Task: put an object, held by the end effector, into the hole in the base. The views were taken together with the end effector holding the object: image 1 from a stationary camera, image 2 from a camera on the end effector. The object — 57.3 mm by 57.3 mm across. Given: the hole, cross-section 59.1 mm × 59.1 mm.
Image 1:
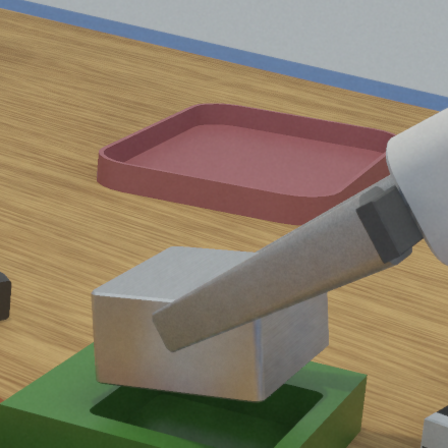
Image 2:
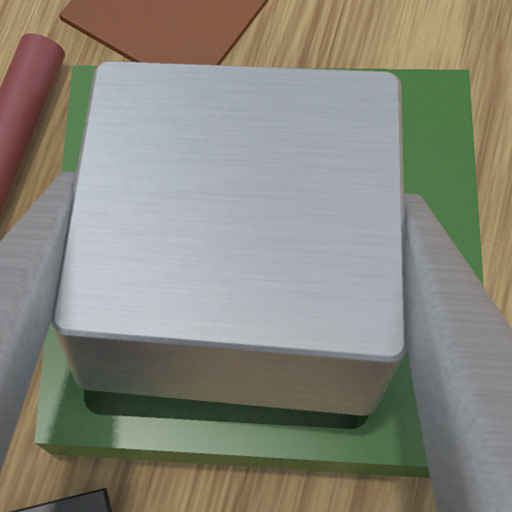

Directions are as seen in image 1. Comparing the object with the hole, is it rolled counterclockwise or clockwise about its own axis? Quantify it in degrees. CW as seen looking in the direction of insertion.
clockwise, 2°
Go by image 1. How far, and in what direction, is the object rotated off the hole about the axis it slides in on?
2 degrees clockwise
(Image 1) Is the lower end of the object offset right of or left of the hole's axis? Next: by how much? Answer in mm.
right, 0.6 mm
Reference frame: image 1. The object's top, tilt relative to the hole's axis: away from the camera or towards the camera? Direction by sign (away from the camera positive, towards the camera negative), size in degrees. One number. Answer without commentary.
2
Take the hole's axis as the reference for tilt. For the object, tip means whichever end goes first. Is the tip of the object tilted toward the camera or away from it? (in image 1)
toward
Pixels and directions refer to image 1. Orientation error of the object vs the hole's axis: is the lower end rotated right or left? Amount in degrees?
right, 8°
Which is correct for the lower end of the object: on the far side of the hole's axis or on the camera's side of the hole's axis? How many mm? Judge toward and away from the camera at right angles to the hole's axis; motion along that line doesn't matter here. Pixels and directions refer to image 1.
far side, 0.3 mm
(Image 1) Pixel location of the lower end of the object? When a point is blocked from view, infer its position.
(215, 363)
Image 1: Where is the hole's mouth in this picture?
(209, 402)
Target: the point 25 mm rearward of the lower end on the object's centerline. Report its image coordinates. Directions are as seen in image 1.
(212, 287)
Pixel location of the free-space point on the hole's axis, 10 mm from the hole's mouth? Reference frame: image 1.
(212, 373)
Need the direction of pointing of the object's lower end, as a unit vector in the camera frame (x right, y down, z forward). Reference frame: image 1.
[0.04, 0.99, 0.16]
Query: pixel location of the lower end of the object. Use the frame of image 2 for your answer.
(231, 268)
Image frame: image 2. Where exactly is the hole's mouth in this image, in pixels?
(227, 285)
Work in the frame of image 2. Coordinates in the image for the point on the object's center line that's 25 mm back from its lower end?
(234, 205)
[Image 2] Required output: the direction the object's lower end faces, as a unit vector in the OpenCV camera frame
[0.09, 0.46, 0.88]
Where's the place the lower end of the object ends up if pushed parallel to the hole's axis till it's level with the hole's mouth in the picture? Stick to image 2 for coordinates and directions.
(229, 287)
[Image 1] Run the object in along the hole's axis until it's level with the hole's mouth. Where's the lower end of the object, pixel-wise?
(211, 402)
